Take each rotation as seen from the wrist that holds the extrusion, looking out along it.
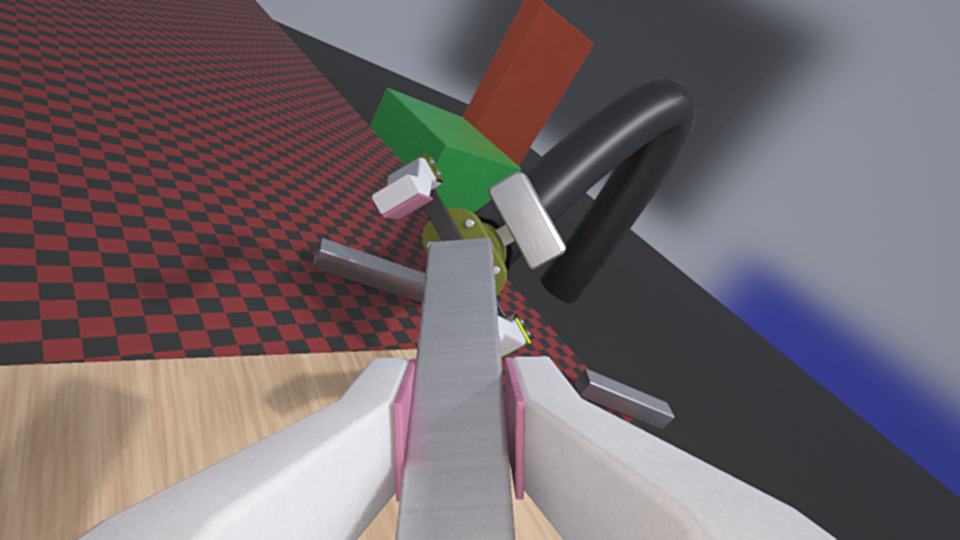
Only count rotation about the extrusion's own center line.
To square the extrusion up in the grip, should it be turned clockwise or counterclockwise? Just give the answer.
Clockwise

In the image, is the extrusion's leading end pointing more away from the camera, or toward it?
Away

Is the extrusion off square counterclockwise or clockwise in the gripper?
Counterclockwise
